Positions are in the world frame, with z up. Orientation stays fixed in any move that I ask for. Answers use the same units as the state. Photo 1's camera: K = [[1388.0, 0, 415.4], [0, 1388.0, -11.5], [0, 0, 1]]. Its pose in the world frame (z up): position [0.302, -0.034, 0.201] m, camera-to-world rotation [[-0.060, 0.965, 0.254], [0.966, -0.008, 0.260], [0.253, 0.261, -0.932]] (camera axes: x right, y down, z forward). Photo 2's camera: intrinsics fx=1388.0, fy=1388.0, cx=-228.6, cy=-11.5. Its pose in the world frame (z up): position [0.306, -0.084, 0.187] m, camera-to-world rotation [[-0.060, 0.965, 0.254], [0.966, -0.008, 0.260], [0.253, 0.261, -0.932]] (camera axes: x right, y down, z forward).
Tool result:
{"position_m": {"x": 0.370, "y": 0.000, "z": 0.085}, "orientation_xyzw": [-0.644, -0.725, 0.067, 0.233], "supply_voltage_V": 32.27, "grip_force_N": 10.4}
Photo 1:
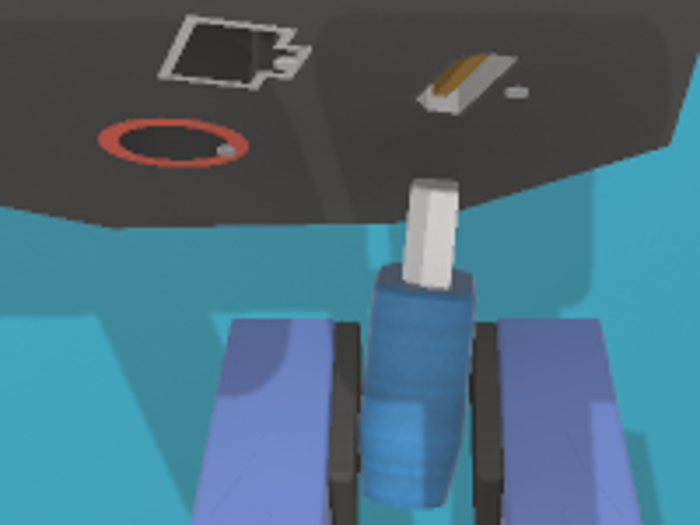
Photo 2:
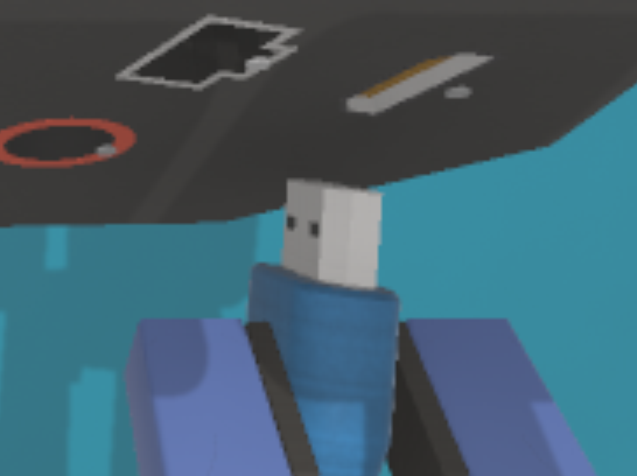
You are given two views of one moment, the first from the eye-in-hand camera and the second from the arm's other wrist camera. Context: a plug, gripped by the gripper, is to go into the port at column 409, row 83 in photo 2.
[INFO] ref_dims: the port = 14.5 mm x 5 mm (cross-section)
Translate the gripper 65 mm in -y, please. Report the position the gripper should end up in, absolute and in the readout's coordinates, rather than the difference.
{"x": 0.370, "y": -0.065, "z": 0.085}
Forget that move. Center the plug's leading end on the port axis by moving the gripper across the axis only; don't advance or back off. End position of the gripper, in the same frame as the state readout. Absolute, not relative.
{"x": 0.360, "y": -0.002, "z": 0.097}
